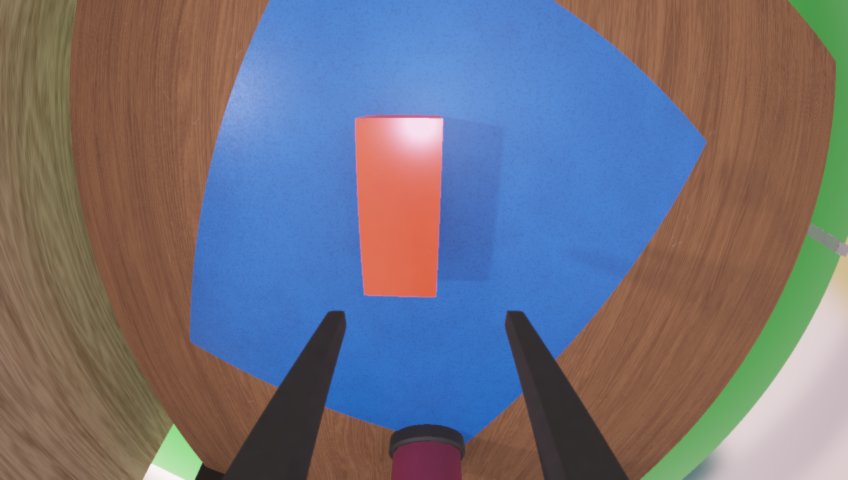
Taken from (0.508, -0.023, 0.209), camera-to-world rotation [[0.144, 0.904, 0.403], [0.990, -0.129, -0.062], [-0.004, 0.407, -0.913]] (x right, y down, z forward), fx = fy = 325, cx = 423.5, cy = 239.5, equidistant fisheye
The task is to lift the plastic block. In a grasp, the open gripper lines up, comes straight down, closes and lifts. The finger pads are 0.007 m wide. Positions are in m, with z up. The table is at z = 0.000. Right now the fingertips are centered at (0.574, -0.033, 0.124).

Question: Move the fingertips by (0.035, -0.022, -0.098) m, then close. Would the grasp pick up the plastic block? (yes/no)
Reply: yes
